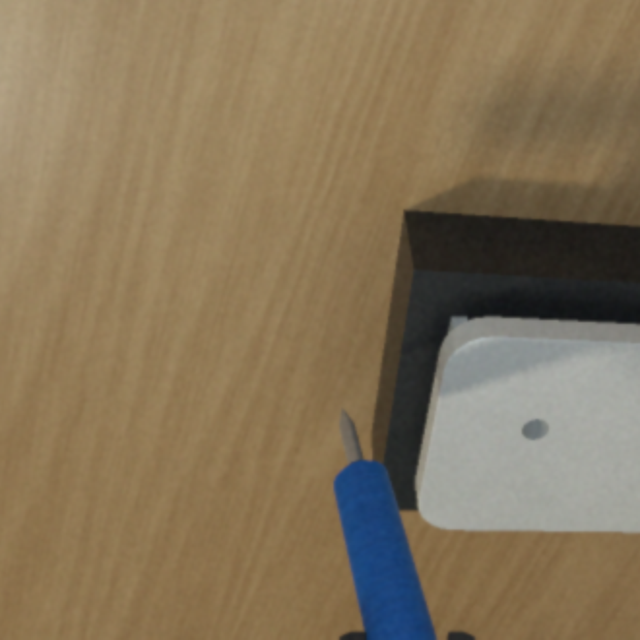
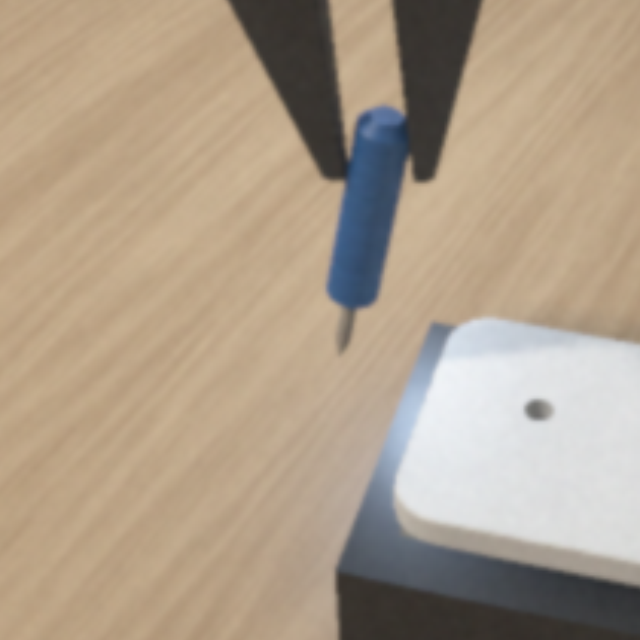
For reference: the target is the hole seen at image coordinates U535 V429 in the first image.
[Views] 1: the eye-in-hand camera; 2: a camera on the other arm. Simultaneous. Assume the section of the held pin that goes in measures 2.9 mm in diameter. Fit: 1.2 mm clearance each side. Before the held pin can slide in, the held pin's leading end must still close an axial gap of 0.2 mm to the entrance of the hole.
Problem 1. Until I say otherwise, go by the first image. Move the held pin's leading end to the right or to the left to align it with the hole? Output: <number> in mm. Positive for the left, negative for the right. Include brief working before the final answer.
Tip at [342, 409], hole at [535, 429]
Gap along the axis ≈ 0.2 mm
Pushed straight in, it lands at [342, 408]
Its miss has a component of 186.7 px to the left
Scale that way ≈ 5.36 px/mm
Offset = 186.7 / 5.36 = 34.8 mm
So: -34.8
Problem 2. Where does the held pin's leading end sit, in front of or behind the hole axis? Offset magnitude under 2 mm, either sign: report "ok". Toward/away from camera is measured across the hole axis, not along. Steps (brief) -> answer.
The first image: tip at [342, 409], hole at [535, 429]
The second image: tip at [339, 355], hole at [539, 410]
Let g be the gap along the axis, d the offset away from the first image's camera, and s the offset to the right in the first image
s ≈ -34.8 mm
In the first image it looks -12.5 mm out along the axis: 0.74 g + 0.66 d + 0.1 s = -12.5
In the second image it looks 6.2 mm out along the axis: 0.7 g - 0.7 d + 0.1 s = 6.2
Solving: g = 0.1 mm, d = -13.8 mm
So: In front
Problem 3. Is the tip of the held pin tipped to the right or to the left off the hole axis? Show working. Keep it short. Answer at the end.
Tip at [342, 409]
30 mm back along its center line: [379, 554]
If it were straight, that would be at [344, 557]
The difference has a component of 34.2 px to the right
At about 6.77 px/mm, that's 34.2 / 6.77 = 5.1 mm
Its rear end leans asin(5.1 / 30) = 10° that way, so its tip points to the left
So: Left
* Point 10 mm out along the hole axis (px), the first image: [548, 471]
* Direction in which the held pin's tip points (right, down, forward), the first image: [-0.26, -0.46, 0.85]
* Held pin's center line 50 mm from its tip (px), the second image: [383, 133]
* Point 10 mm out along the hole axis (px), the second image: [543, 368]
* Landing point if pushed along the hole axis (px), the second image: [339, 356]
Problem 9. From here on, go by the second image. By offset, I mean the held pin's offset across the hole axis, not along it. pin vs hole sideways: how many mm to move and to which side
35.3 mm, right
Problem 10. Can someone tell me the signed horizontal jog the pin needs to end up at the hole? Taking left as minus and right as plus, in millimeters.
+35.3 mm
